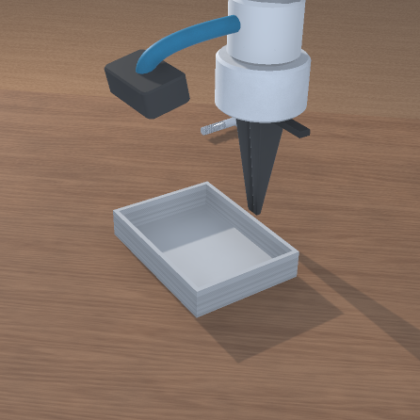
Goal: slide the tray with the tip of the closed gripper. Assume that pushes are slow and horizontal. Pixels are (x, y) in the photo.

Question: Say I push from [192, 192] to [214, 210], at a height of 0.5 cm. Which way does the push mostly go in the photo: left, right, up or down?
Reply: right

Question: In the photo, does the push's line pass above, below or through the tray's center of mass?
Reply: Above it

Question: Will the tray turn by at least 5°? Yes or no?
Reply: Yes
